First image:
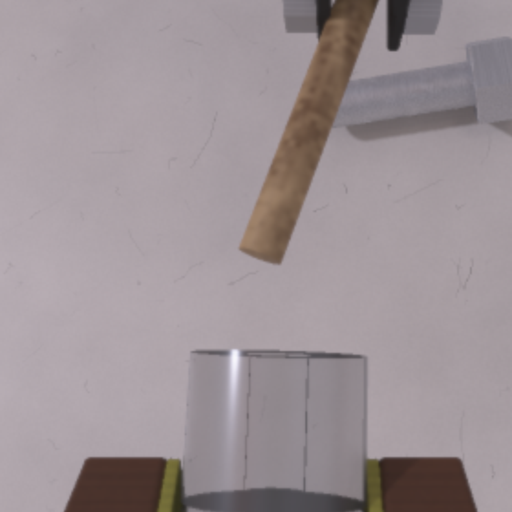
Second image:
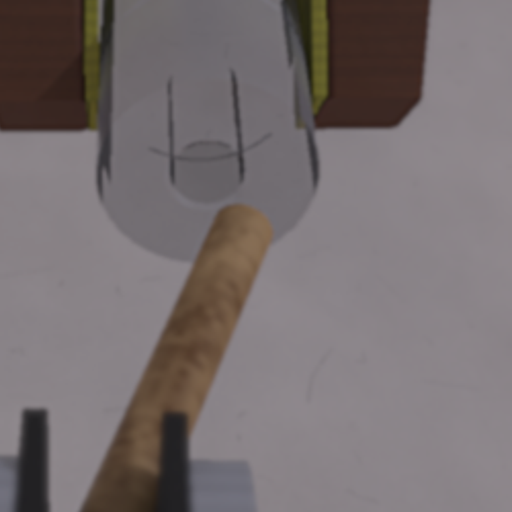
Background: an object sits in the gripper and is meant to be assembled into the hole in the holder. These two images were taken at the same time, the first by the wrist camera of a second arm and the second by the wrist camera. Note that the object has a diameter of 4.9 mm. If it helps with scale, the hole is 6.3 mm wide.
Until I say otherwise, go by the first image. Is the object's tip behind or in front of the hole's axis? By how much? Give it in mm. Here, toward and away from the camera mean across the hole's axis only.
in front, 2.3 mm
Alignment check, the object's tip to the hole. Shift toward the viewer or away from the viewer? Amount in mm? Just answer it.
away, 2.3 mm
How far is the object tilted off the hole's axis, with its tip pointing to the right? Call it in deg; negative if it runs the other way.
-18
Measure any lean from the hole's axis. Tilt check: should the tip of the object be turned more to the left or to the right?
right
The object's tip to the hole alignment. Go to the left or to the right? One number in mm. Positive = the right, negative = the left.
+2.5
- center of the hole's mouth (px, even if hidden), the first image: (279, 354)
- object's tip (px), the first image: (259, 256)
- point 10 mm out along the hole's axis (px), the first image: (282, 262)
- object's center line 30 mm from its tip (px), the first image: (350, 17)
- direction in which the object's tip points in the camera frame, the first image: [-0.34, 0.91, -0.25]
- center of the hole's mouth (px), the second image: (207, 176)
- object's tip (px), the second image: (243, 229)
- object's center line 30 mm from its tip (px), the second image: (122, 506)
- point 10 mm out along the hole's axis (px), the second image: (211, 251)
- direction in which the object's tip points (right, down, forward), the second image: [0.32, -0.71, 0.63]
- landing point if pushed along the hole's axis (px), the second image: (237, 153)
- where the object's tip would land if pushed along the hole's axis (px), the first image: (255, 353)
